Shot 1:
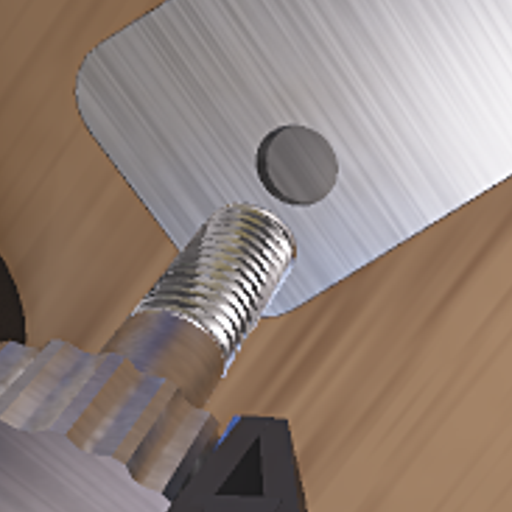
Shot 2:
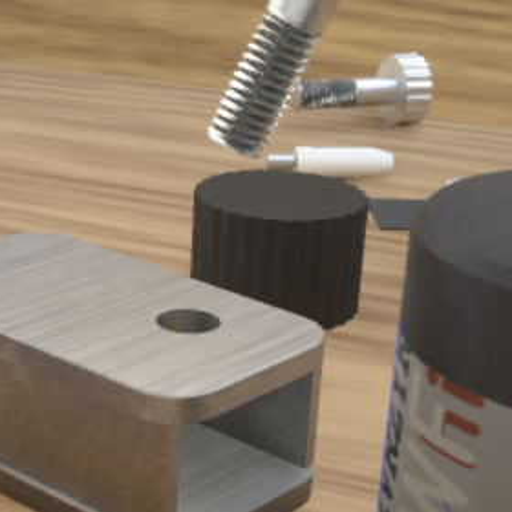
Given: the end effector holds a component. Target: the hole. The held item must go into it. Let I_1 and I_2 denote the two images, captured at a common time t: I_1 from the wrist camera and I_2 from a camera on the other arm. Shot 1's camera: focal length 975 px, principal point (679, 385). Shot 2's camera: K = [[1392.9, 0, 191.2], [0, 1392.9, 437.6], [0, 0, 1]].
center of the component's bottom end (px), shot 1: (253, 240)
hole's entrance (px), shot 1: (297, 165)
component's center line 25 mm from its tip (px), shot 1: (175, 348)
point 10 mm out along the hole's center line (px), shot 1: (279, 168)
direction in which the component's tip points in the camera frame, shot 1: [0.01, -0.61, 0.79]
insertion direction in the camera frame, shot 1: [-0.10, -0.26, 0.96]
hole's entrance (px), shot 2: (188, 321)
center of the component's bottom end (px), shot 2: (232, 145)
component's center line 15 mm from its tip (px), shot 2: (268, 74)
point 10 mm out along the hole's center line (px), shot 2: (190, 274)
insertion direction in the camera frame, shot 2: [-0.04, 0.89, 0.45]
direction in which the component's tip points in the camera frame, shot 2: [-0.43, 0.82, 0.38]
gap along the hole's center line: 34.6 mm
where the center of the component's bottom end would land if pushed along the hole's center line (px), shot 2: (223, 313)
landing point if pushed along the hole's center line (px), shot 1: (319, 217)
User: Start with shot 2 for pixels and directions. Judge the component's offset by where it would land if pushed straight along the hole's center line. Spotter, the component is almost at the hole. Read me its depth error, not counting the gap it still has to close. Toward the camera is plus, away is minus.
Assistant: -5.4 mm
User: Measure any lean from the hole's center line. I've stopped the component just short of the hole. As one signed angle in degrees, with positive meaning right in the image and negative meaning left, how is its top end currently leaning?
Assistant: 23°
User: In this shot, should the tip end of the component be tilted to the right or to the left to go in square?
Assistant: It should be tilted to the right.
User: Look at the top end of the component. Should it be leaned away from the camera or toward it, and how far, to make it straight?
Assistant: Toward the camera, 2 degrees
